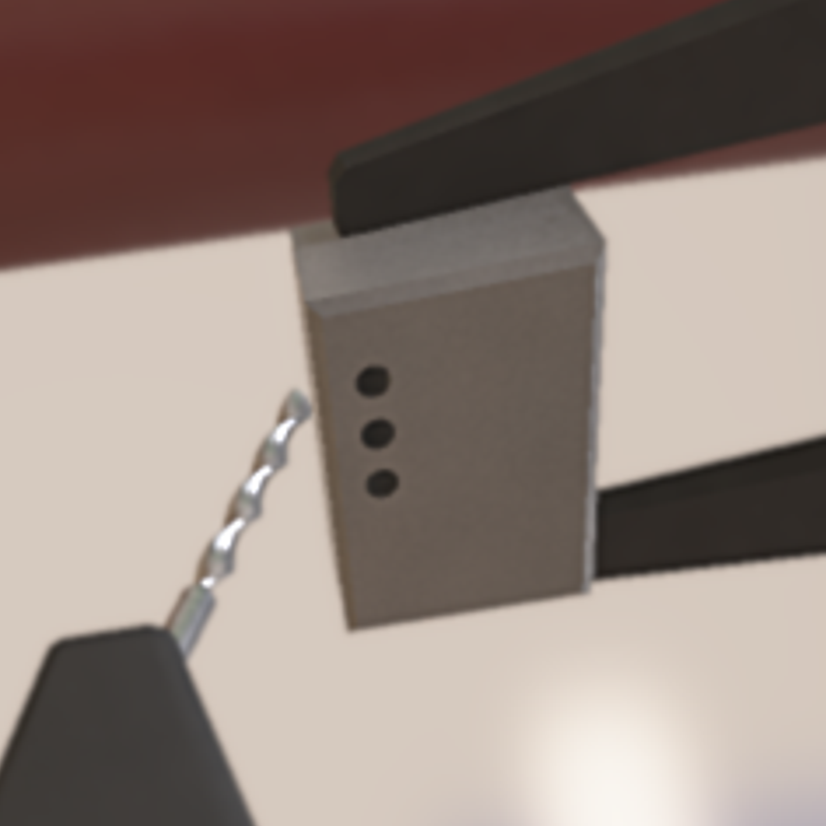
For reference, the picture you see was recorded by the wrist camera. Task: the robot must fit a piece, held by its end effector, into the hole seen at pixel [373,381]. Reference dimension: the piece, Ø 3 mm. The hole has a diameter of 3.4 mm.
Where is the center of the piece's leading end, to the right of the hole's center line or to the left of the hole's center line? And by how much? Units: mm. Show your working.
Leading end at [301, 401], hole at [373, 381]
Gap along the axis ≈ 3.4 mm
Pushed straight in, it lands at [298, 383]
Its miss has a component of 73.4 px to the left
Scale that way ≈ 11.07 px/mm
Offset = 73.4 / 11.07 = 6.6 mm
Final answer: 6.6 mm left

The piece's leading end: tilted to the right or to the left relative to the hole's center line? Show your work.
Leading end at [301, 401]
30 mm back along its center line: [193, 611]
If it were straight, that would be at [341, 604]
The difference has a component of 147.0 px to the left
At about 13.5 px/mm, that's 147.0 / 13.5 = 10.9 mm
Its rear end leans asin(10.9 / 30) = 21° that way, so its leading end points to the right
Final answer: right

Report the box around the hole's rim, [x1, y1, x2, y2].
[354, 365, 391, 398]
